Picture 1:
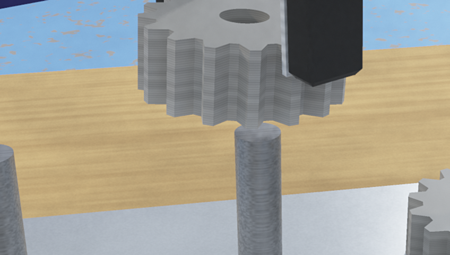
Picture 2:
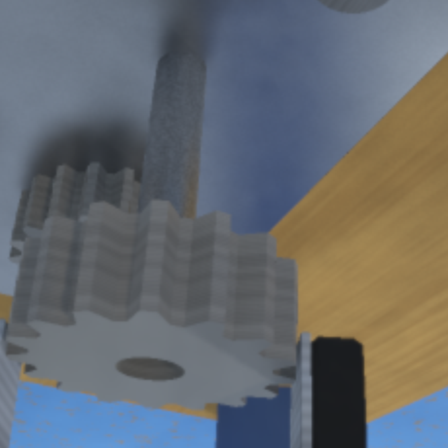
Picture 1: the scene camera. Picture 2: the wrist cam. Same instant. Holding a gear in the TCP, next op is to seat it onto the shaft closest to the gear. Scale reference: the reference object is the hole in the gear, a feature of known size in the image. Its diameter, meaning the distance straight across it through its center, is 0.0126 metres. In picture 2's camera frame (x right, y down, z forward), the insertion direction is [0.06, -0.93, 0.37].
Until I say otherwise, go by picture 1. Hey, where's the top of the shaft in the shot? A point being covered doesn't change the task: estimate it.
(257,131)

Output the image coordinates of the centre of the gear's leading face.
(241,87)

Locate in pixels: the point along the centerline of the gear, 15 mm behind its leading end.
(243,31)

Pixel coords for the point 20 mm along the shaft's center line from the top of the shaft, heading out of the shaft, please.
(256,60)

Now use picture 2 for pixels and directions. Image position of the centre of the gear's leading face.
(159,274)

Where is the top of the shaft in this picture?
(165,229)

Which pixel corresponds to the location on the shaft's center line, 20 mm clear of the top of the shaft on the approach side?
(157,316)

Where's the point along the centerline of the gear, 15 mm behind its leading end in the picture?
(151,348)

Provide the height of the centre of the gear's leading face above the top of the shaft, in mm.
13.5 mm

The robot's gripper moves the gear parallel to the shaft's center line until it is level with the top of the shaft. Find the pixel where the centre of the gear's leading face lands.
(165,216)

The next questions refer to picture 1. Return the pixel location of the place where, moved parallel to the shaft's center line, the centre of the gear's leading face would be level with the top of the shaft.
(242,135)

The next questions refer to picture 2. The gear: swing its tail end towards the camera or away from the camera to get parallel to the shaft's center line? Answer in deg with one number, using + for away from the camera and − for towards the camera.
-3.9

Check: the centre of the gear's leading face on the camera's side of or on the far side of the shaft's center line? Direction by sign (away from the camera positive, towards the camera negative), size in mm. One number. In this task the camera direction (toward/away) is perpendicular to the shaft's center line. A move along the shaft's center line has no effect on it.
-4.4

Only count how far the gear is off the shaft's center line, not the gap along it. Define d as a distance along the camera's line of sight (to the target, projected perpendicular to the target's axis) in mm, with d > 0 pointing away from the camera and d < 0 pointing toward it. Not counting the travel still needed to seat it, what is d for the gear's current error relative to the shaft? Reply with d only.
-4.4
